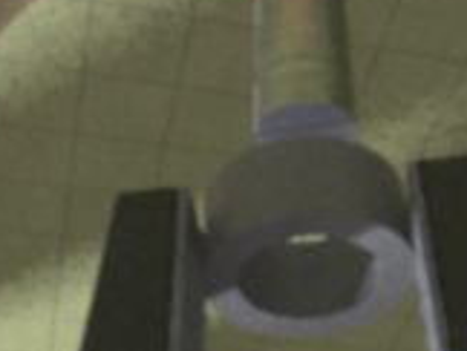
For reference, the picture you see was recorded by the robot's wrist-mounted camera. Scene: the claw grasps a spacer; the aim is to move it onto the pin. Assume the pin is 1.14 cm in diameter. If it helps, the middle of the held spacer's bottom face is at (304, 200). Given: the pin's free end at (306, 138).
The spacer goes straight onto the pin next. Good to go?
Yes. It's lined up and straight, so push it straight on.
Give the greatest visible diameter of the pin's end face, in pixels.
105
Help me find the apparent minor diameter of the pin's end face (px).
70
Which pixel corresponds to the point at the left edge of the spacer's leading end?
(204, 207)
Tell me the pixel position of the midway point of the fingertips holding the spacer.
(303, 206)
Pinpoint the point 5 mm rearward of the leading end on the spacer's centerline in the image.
(307, 241)
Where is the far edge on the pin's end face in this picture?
(307, 171)
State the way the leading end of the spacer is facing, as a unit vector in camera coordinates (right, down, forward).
[-0.07, -0.68, 0.73]
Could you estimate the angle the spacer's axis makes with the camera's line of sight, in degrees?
52
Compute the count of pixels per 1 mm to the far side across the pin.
6.2
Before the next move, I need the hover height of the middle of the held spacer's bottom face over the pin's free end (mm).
7.9
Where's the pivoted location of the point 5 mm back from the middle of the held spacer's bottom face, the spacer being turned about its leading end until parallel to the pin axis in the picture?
(306, 241)
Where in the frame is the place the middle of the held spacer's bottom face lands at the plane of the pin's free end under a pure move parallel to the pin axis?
(302, 143)
